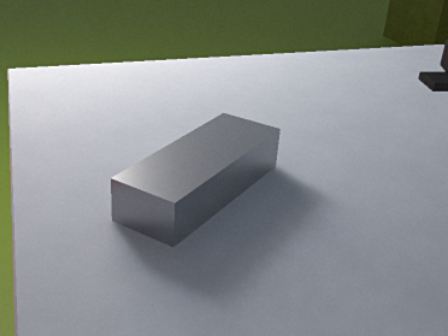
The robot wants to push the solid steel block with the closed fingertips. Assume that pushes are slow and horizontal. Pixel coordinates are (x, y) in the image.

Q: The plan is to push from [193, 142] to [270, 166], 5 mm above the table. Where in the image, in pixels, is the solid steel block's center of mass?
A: [201, 171]

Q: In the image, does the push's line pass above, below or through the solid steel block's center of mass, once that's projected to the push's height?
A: Above it

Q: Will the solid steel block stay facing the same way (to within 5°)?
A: No
